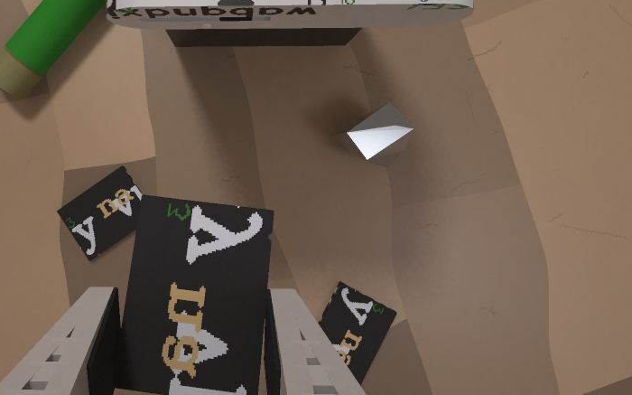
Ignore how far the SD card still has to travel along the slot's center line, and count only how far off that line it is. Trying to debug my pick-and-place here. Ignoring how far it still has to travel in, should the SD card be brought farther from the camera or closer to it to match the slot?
Farther

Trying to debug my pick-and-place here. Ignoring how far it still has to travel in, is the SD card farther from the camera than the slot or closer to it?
Closer

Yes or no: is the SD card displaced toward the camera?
Yes

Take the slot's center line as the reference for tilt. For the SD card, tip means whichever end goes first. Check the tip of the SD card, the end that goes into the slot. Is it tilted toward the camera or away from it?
Away from it

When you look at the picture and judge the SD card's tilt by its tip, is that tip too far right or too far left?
The tip is too far right.

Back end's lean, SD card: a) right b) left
b

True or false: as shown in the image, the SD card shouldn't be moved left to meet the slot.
False

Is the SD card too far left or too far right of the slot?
right

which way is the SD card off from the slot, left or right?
right
